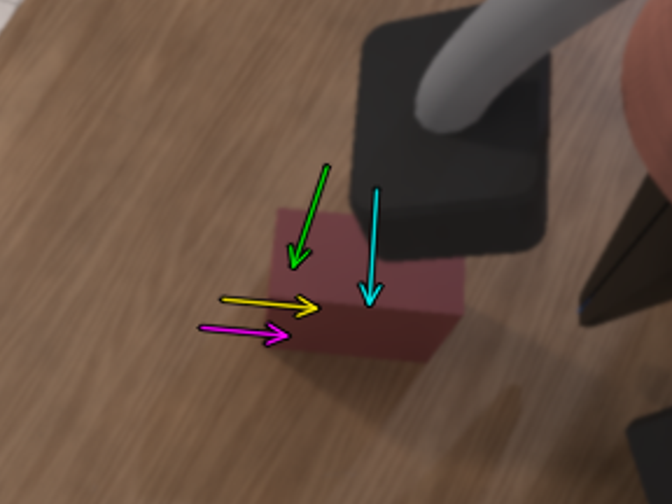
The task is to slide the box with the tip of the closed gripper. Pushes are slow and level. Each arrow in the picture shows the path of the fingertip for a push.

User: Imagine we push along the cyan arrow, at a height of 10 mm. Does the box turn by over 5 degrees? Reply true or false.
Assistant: true
